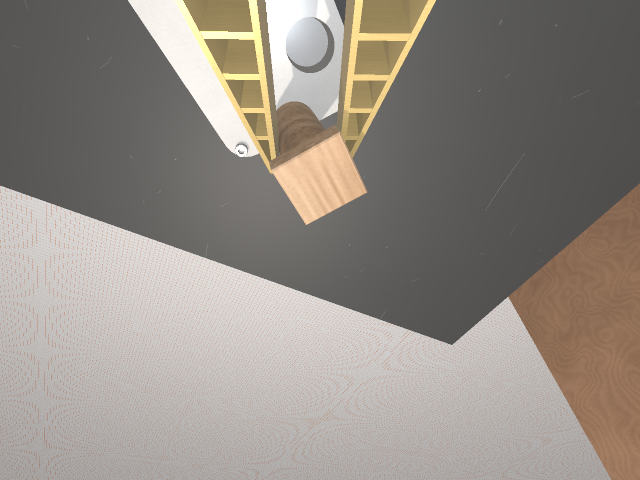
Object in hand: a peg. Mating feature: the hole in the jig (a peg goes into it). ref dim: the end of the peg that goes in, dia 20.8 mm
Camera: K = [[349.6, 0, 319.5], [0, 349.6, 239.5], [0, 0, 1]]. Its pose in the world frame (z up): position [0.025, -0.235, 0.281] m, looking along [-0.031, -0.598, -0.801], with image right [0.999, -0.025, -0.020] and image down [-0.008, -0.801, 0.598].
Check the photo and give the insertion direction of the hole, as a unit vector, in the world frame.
[-0.13, -0.06, -0.99]

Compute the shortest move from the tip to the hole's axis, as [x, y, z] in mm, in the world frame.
[9.1, 31.1, -3.0]

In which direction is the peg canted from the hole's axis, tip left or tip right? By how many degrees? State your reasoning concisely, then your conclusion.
Tip at (293, 123)
50 mm back along its center line: (315, 167)
If it were straight, that would be at (300, 162)
The difference has a component of 14.8 px right
At about 2.86 px/mm, that's 14.8 / 2.86 = 5.2 mm
Its tail end leans asin(5.2 / 50) = 6° that way, so its tip points left
=> left, 6°

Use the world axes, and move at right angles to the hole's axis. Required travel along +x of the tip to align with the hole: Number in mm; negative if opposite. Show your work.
Move right ≈ 8.4 mm, along [0.99, -0.03, -0.13]
Move down in the image ≈ -31.4 mm, along [-0.02, -1.00, 0.06]
x: 8.4 × 0.99 + -31.4 × -0.02 = 8.9 mm
=> 8.9

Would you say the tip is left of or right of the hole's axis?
left

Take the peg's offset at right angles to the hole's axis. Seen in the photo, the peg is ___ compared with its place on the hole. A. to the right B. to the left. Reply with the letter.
B

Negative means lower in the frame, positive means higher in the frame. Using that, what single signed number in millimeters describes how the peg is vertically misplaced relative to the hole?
-31.4 mm

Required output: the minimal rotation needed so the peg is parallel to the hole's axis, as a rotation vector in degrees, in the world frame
[-3, -6, 1]

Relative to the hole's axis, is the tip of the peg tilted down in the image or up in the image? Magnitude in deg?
up, 3°

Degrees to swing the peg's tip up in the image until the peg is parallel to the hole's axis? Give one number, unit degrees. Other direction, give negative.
-3
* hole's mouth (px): (310, 46)
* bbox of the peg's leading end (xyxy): [274, 104, 312, 142]
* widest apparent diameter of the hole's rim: 56 px
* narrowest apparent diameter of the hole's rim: 49 px
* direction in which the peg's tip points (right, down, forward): [-0.21, -0.57, 0.79]

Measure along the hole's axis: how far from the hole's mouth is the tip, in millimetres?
Hard to tell from nearly end-on: probably 0 to 11 mm. A side view would help.
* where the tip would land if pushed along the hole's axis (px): (293, 122)
